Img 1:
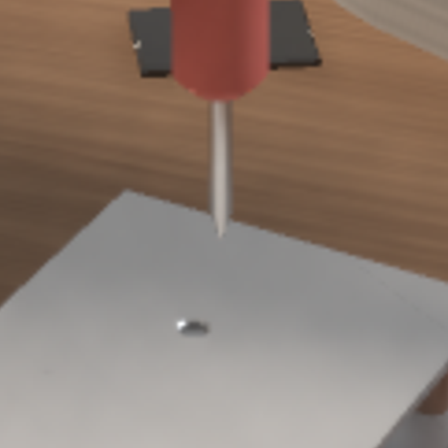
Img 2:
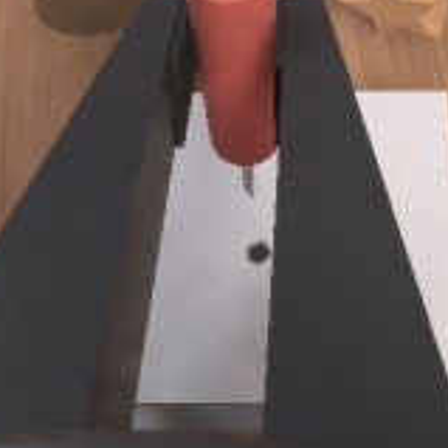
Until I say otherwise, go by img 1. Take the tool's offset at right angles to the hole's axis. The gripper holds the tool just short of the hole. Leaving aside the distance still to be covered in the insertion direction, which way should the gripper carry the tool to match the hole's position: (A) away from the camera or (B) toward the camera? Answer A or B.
A
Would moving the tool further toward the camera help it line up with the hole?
No
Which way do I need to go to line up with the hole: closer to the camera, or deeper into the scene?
Deeper into the scene.
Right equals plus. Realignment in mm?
-3.0 mm
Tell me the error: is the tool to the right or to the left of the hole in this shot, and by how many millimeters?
To the right, 3.0 millimeters
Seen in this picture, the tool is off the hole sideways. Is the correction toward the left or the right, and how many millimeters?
Toward the left, 3.0 mm
